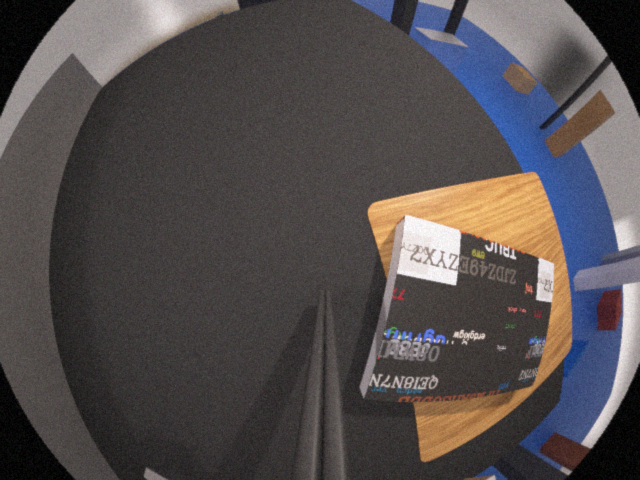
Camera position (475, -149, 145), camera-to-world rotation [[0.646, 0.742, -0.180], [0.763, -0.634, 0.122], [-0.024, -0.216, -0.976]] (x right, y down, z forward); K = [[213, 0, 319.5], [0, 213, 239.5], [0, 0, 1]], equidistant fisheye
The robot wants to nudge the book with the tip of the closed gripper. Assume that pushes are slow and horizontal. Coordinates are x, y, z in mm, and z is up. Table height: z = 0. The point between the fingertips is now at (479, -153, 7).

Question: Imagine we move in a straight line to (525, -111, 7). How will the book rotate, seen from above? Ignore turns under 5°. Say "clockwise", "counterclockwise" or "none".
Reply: none
